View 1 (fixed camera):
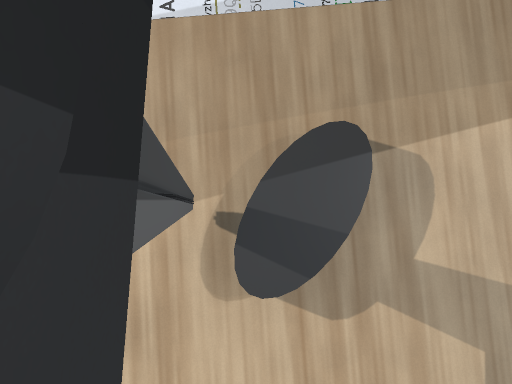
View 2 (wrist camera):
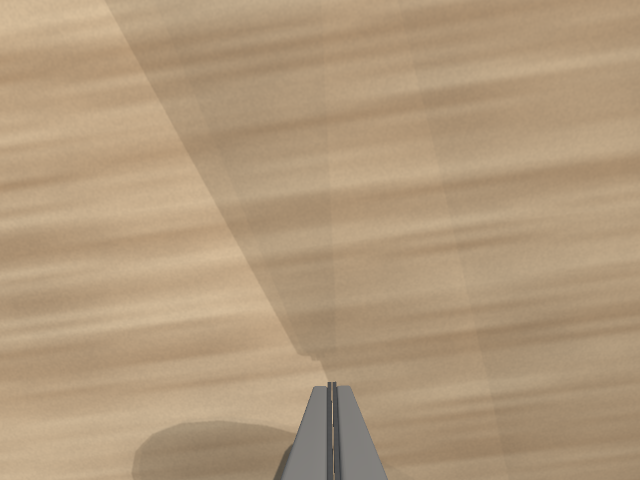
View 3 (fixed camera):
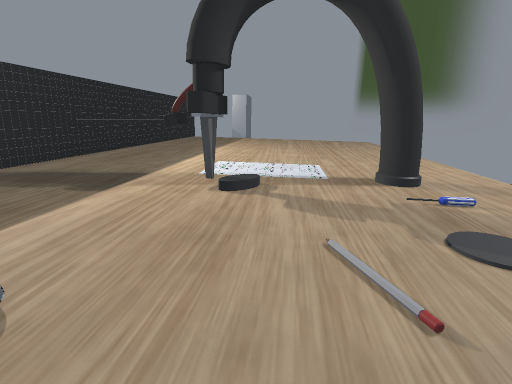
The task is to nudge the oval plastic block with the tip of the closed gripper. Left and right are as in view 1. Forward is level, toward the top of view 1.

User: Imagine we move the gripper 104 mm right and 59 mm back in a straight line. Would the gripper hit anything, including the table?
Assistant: Yes.
